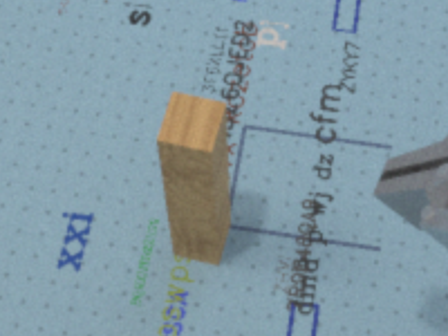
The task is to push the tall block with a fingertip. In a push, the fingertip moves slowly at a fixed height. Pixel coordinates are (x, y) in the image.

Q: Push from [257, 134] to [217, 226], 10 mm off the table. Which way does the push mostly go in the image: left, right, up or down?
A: down

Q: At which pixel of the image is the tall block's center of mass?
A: [197, 185]

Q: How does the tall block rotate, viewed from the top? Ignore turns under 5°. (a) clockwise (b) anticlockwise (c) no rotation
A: a
